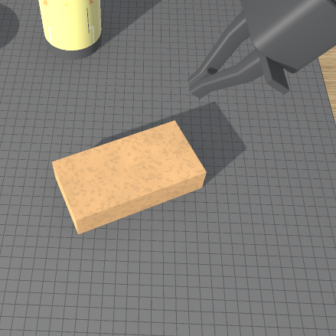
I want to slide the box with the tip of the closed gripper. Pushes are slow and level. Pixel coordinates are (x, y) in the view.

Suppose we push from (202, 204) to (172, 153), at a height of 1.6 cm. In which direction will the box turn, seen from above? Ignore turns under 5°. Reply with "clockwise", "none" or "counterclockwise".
counterclockwise
